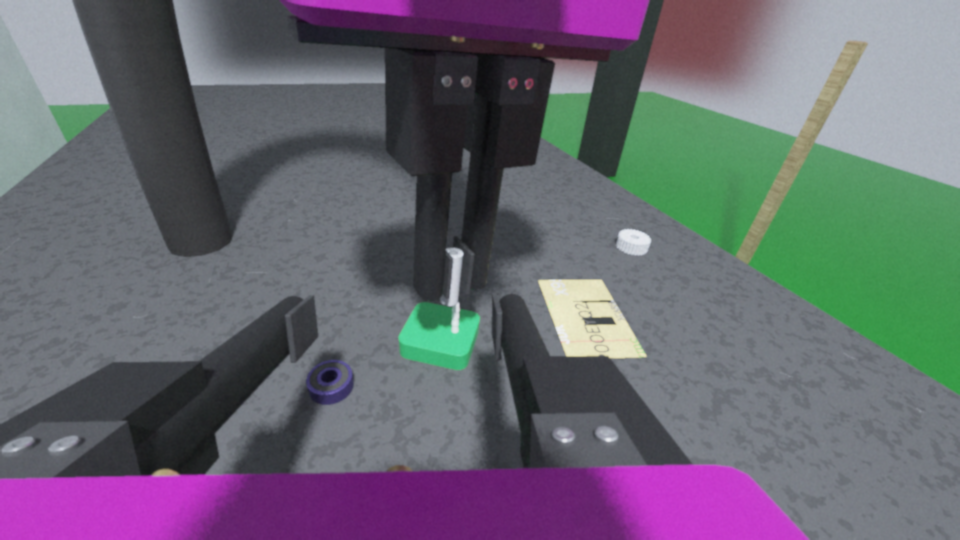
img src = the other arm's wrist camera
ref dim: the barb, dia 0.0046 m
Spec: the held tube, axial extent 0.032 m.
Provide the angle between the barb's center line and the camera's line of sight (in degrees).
50°
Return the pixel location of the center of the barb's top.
(456, 303)
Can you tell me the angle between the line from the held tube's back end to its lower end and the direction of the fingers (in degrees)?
0°
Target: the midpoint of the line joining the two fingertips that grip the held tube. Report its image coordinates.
(449, 286)
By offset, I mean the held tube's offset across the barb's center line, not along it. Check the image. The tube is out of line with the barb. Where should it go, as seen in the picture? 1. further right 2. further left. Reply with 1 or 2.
1
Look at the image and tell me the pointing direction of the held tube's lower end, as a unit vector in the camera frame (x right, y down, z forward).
[-0.11, 0.82, 0.56]
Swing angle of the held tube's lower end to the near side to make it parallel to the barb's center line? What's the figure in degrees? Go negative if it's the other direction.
-1
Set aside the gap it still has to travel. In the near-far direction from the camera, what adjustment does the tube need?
Move it farther from the camera.
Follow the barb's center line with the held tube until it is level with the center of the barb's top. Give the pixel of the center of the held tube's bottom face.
(448, 315)
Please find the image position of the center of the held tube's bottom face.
(449, 300)
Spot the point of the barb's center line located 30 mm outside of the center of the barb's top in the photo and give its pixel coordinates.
(457, 262)
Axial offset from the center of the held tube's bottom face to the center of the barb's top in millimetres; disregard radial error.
10.8 mm
